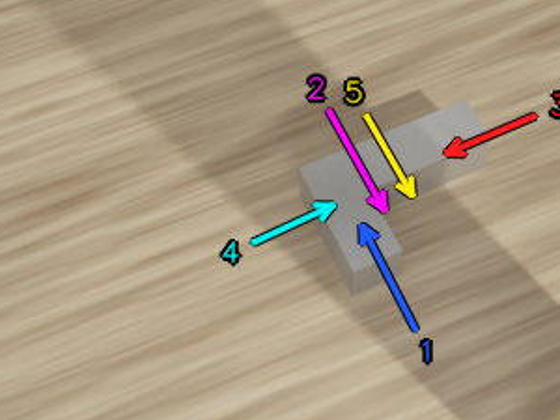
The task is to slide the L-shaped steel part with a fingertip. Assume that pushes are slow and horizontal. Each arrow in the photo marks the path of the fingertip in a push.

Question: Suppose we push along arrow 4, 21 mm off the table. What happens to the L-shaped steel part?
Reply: It slides along with almost no turn.
